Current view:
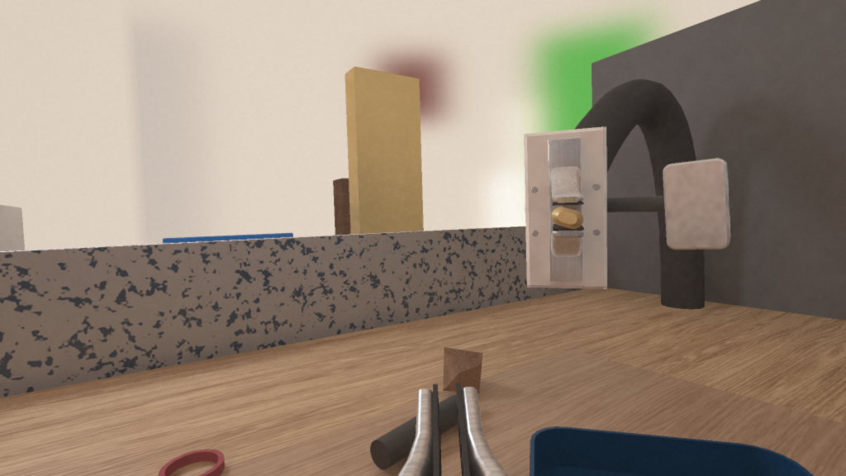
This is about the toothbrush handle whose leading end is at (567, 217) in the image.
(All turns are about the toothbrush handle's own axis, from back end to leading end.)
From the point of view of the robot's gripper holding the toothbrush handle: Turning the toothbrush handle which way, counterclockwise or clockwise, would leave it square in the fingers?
Clockwise
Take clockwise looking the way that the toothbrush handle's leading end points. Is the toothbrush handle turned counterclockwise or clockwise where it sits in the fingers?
Counterclockwise
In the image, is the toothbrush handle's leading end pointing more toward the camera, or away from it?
Toward
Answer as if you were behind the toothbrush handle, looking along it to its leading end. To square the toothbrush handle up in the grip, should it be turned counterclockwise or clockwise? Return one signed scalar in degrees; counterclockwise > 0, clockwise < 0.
-17
